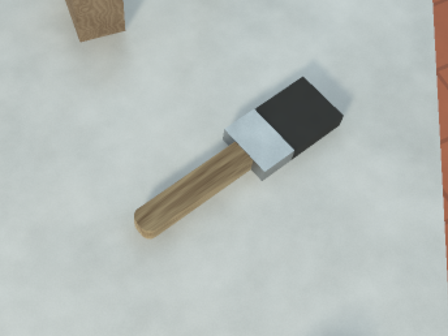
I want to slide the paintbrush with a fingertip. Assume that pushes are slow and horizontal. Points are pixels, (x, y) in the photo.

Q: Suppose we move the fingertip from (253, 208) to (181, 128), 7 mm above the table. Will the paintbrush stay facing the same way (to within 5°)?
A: No.
